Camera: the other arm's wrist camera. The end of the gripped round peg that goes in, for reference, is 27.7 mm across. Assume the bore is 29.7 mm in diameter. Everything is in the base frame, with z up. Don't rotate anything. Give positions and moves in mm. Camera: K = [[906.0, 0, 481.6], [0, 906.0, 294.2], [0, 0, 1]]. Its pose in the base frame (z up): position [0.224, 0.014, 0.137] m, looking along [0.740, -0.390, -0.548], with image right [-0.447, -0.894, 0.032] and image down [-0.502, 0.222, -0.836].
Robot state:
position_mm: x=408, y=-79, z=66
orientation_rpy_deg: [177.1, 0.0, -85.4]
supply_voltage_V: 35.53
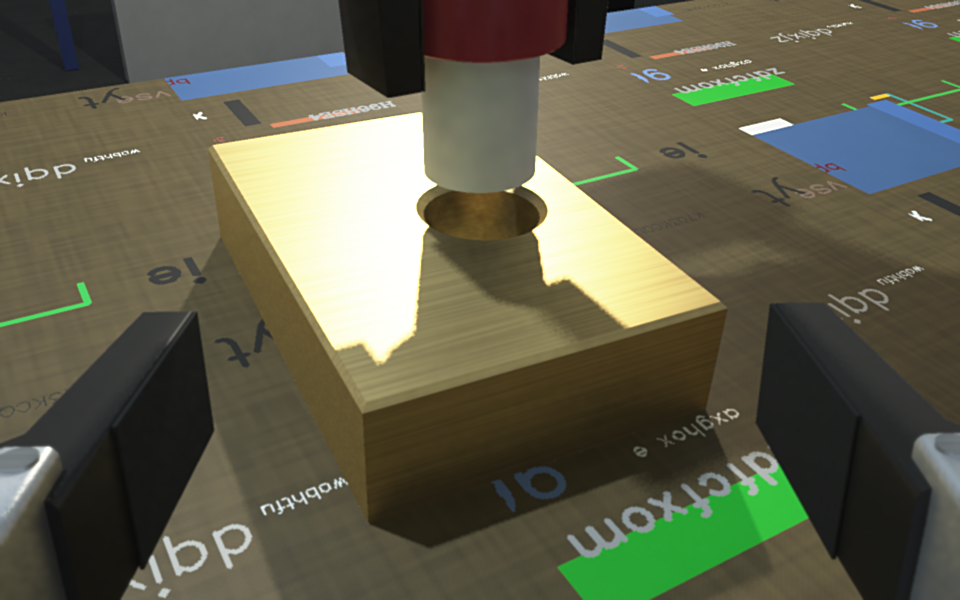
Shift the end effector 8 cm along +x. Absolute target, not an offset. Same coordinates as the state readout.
x=488, y=-79, z=66
